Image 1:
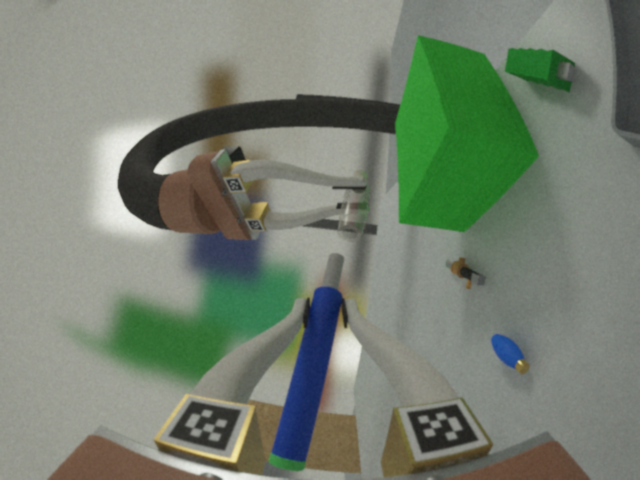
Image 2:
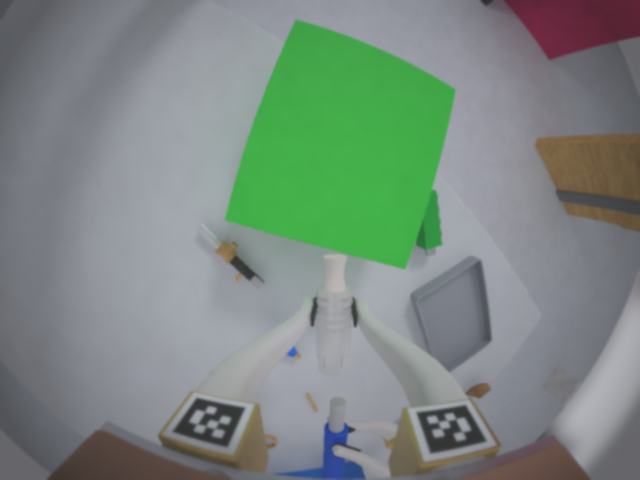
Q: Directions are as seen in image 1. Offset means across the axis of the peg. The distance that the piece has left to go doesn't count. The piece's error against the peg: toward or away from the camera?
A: Away
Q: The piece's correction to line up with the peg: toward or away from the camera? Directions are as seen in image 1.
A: Toward
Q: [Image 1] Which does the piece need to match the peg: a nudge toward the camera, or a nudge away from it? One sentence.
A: It needs a nudge toward the camera.
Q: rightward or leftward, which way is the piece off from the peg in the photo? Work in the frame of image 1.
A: rightward
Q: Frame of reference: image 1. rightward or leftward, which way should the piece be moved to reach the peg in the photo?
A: leftward
